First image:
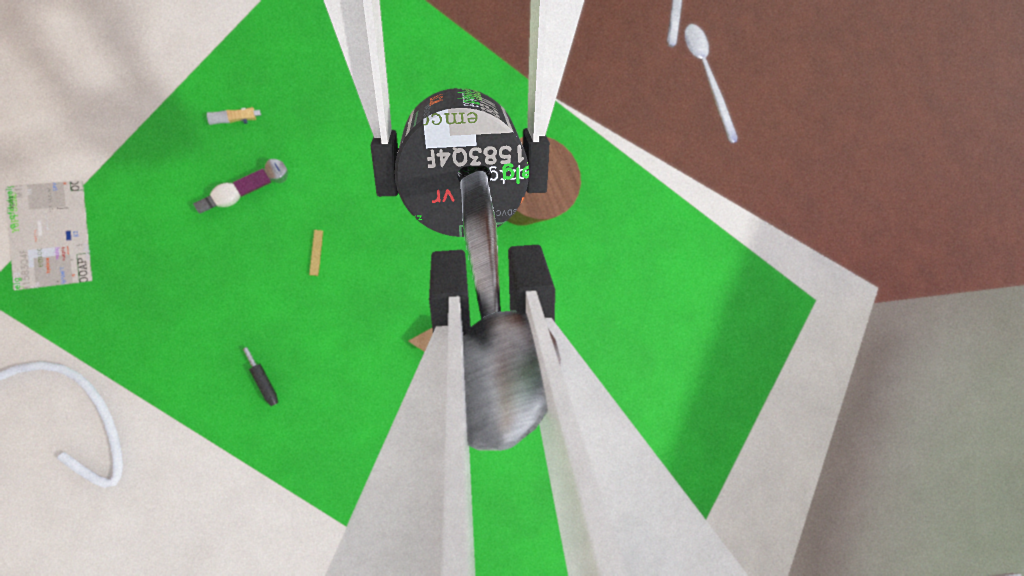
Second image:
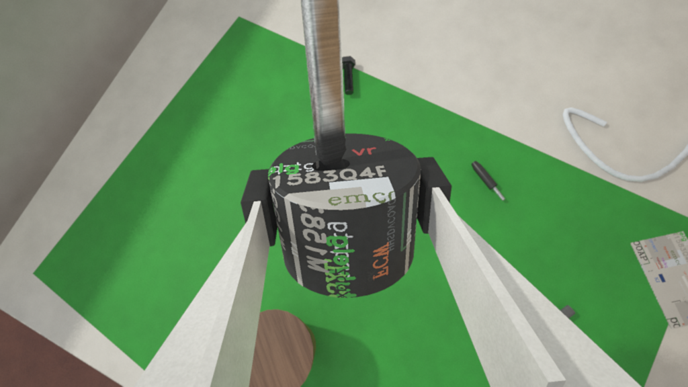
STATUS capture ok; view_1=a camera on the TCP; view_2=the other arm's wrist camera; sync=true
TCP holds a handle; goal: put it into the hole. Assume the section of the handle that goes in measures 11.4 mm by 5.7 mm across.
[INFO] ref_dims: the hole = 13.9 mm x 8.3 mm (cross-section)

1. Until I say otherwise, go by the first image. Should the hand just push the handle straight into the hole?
Not yet. Turn the handle 22° clockwise, as seen from its tail end. Then slide it straight in.
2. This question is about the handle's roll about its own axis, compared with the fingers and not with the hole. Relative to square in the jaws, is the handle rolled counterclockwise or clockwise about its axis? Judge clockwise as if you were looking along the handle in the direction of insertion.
Counterclockwise
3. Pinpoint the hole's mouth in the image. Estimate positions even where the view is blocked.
[474, 175]
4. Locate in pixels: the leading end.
[473, 177]
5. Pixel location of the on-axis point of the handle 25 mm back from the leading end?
[476, 200]
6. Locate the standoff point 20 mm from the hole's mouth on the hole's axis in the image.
[476, 193]
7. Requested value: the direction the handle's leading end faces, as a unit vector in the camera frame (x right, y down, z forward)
[-0.10, -0.51, 0.85]
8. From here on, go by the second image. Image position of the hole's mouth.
[330, 164]
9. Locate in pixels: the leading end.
[331, 161]
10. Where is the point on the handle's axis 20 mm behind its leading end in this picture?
[327, 107]
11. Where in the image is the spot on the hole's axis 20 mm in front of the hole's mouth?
[326, 111]
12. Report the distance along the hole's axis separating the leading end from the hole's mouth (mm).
1
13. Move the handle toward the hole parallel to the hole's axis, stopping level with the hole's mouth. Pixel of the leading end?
[332, 164]
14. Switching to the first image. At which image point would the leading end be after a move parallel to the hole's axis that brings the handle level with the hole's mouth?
[473, 176]
